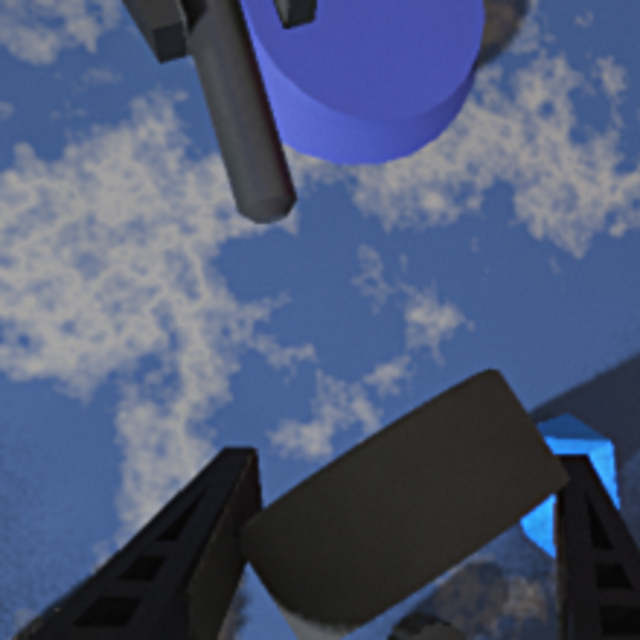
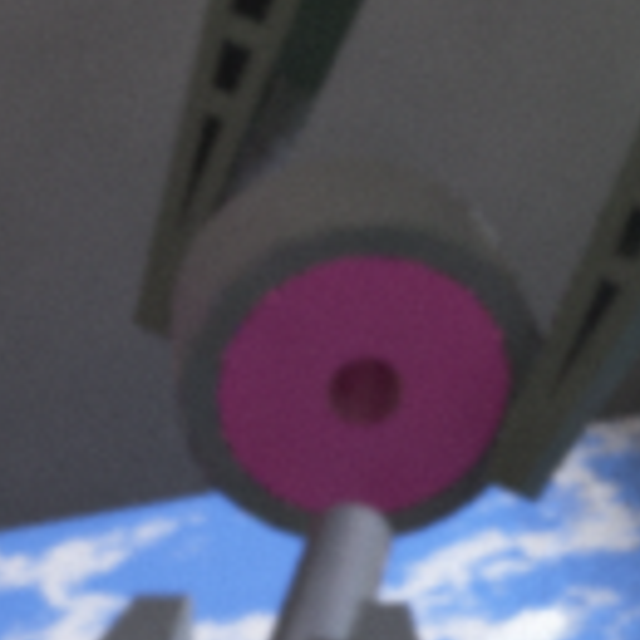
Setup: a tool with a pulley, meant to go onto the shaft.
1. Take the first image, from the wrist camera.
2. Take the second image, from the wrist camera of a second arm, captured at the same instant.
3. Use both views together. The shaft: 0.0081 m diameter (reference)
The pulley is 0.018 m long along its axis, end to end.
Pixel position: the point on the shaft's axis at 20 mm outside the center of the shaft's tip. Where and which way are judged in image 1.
(314, 363)
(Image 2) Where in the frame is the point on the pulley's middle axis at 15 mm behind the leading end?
(347, 333)
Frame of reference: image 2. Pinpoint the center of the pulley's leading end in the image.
(365, 392)
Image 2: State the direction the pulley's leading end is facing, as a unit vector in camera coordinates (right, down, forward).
[0.20, 0.54, -0.82]
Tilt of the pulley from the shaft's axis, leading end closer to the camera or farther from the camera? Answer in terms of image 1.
Farther
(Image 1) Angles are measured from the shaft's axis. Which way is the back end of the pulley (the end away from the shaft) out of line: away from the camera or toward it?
Toward it
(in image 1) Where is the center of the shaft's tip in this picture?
(272, 219)
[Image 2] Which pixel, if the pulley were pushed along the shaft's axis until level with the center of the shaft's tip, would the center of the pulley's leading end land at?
(316, 522)
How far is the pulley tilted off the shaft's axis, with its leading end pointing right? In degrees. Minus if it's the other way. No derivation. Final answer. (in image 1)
-17
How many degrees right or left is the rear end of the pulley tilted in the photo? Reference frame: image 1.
17° right.
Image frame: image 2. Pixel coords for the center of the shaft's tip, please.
(353, 533)
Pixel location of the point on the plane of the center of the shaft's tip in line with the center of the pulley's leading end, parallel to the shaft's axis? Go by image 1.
(298, 211)
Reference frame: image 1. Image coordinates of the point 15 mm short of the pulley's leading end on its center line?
(428, 544)
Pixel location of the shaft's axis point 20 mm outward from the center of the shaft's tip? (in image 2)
(381, 449)
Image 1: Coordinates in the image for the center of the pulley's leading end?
(367, 450)
